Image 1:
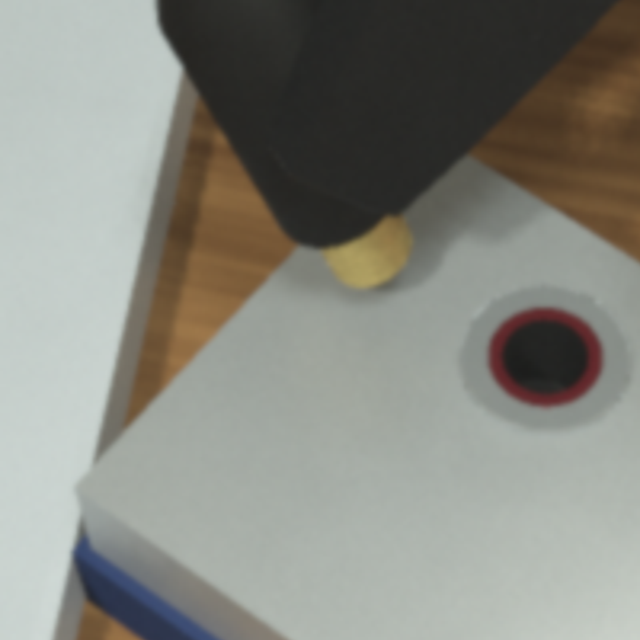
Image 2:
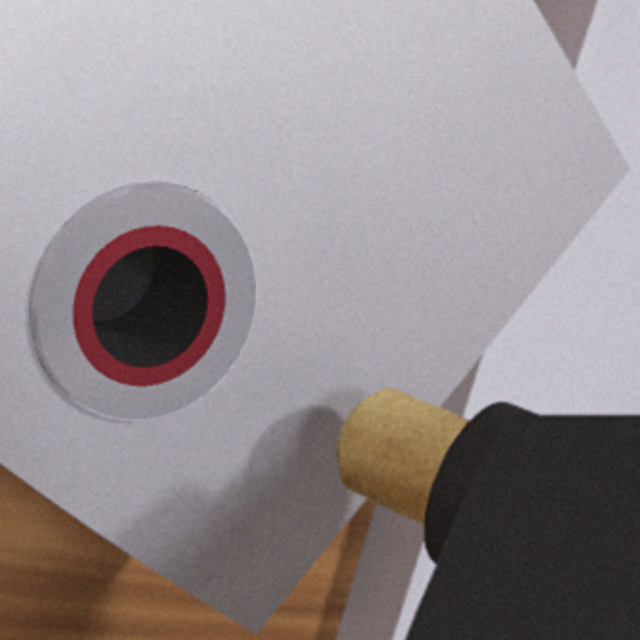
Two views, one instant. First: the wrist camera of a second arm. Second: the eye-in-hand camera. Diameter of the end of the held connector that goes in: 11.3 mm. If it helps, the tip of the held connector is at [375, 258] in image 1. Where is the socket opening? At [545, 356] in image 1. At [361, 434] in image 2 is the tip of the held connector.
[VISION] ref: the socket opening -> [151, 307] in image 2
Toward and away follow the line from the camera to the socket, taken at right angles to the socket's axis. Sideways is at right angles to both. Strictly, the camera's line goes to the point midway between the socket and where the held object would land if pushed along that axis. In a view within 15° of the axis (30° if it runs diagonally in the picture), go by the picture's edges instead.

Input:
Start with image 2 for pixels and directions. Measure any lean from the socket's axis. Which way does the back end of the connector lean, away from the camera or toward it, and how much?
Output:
Away from the camera, 16 degrees.
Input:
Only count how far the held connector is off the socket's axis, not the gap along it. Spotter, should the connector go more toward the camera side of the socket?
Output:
Yes
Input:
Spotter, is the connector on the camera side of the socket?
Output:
No
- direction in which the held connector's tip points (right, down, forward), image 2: [-0.87, -0.25, 0.43]
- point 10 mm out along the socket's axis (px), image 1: [550, 311]
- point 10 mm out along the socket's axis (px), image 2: [194, 343]
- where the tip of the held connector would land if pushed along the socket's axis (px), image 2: [334, 415]
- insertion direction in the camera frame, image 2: [-0.68, -0.22, 0.70]
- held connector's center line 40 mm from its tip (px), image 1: [256, 43]
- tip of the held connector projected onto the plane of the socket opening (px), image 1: [375, 282]
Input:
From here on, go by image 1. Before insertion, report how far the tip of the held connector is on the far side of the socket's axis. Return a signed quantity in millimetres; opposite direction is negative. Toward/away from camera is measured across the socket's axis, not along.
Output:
10.4
